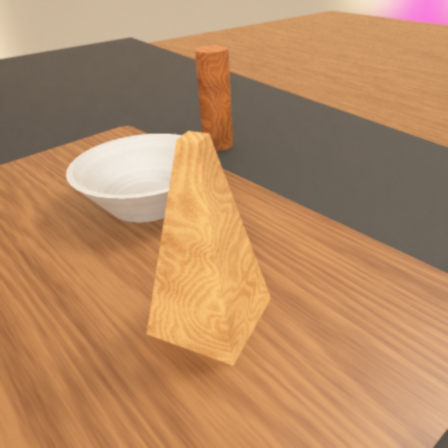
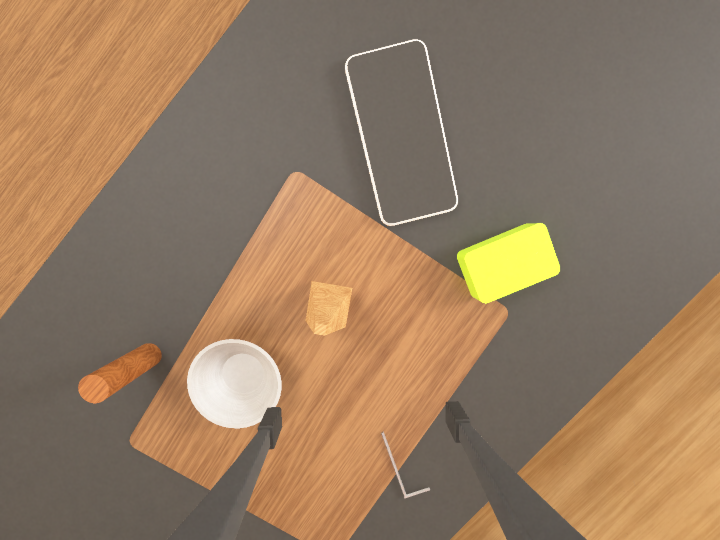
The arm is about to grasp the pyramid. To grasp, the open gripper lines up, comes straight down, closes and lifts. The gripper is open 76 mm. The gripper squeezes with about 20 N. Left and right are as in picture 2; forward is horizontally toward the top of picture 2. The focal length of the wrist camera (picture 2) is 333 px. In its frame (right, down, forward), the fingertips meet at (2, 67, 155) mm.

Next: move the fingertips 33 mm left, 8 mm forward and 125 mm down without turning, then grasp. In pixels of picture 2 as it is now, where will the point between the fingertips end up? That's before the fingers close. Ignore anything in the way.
(320, 322)

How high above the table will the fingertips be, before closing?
58 mm

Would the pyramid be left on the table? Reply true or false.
false
